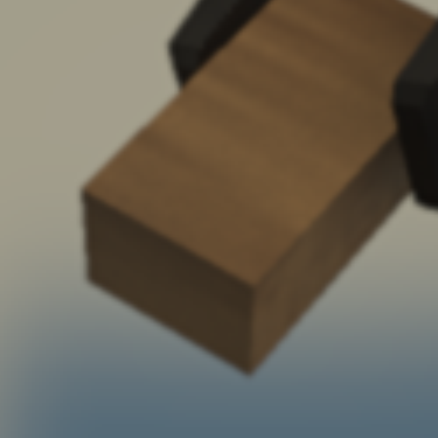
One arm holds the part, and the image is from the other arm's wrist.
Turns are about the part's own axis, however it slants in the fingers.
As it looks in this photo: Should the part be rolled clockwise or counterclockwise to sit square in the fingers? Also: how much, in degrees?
counterclockwise, 18°

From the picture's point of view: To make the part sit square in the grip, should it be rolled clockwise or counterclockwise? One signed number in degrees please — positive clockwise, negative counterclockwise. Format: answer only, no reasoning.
-18

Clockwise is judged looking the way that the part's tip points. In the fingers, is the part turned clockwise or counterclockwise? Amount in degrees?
counterclockwise, 18°
